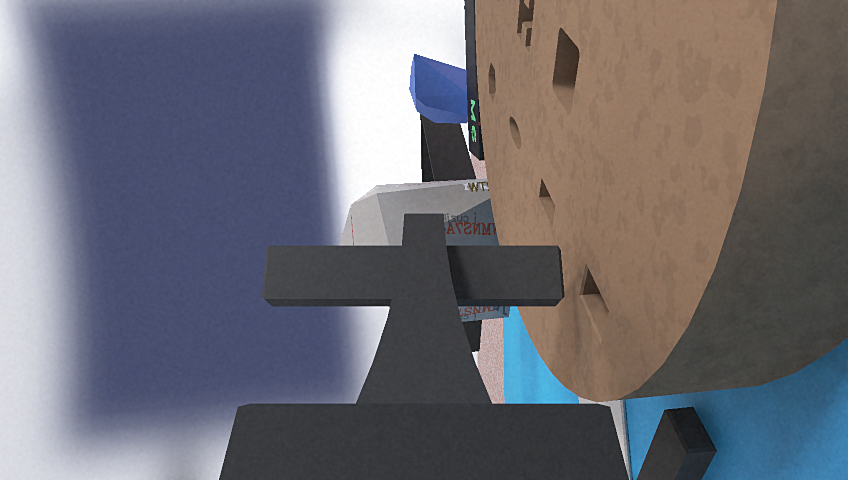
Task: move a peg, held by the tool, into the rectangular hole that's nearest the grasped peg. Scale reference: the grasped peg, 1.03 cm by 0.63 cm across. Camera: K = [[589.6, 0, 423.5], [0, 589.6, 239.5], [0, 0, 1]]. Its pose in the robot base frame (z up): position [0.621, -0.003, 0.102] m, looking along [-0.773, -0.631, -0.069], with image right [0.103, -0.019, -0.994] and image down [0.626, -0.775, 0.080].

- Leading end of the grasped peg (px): (559, 276)
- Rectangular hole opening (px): (593, 302)
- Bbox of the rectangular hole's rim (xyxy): [580, 266, 607, 340]
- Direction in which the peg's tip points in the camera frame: [1.00, 0.00, 0.00]
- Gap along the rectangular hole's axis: 4 mm
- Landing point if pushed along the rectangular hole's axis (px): (579, 274)
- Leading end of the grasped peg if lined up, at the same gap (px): (571, 304)
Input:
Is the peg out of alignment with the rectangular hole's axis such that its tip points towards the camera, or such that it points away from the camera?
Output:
Towards
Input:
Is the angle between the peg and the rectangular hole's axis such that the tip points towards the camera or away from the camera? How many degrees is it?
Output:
3 deg towards
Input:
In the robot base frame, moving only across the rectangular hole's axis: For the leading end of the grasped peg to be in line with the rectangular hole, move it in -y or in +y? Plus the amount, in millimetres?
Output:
0 mm
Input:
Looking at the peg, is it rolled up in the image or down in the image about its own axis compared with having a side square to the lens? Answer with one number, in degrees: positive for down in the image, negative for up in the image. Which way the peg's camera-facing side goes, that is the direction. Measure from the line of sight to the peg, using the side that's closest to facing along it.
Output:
-16
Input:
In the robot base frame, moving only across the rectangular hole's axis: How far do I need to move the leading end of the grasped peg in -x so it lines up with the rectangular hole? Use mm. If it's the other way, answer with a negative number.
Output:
-8
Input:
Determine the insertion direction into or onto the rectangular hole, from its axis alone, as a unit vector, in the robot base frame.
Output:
[0.00, 0.00, -1.00]
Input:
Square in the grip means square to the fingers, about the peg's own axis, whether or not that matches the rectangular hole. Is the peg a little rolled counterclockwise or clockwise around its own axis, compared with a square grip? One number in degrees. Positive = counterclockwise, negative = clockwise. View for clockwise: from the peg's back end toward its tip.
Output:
-28
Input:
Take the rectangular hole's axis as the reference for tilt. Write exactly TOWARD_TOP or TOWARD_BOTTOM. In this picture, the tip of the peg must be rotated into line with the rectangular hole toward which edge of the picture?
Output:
TOWARD_TOP
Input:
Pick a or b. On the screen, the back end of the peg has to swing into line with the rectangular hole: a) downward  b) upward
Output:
a
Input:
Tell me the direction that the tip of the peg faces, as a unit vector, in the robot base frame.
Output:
[0.10, -0.02, -0.99]
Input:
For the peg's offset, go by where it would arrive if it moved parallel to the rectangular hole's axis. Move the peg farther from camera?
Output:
No
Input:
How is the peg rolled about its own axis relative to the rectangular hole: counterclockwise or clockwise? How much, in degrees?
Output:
31 deg clockwise
